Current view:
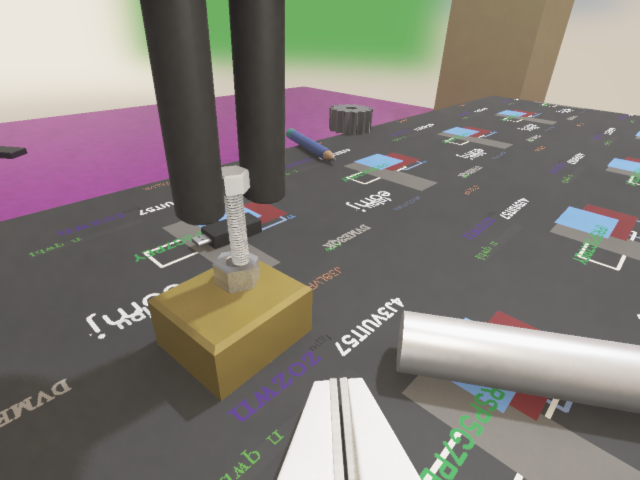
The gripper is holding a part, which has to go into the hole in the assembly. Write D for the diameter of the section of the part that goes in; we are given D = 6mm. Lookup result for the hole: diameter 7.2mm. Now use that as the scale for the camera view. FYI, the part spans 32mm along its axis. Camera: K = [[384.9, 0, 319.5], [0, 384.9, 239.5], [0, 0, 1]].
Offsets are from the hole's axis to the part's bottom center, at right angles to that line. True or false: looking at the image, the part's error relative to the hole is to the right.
True
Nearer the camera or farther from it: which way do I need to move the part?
Farther from it.
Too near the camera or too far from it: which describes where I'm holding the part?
Too near the camera.
